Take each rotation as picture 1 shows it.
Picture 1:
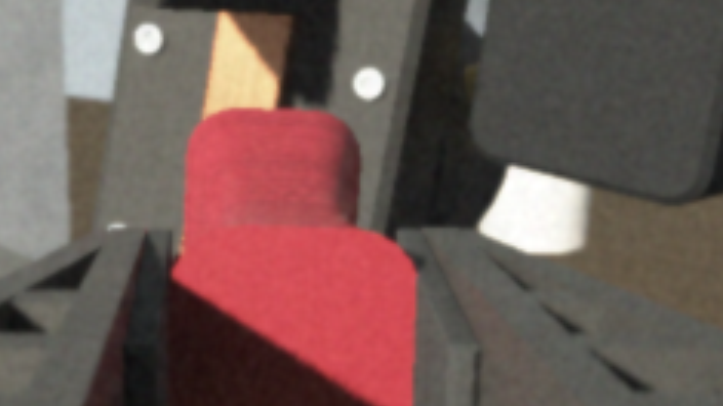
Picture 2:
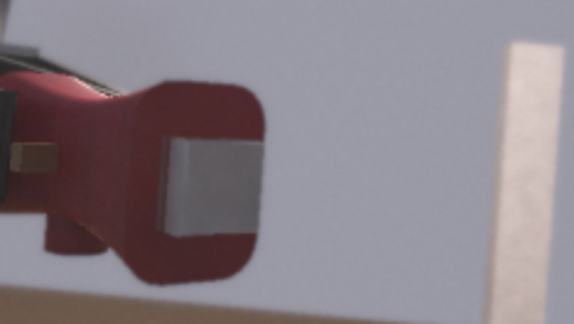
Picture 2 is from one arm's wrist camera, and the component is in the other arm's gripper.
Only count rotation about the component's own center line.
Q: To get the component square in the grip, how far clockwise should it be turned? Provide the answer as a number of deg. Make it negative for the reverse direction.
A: -2
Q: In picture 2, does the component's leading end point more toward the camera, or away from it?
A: Toward
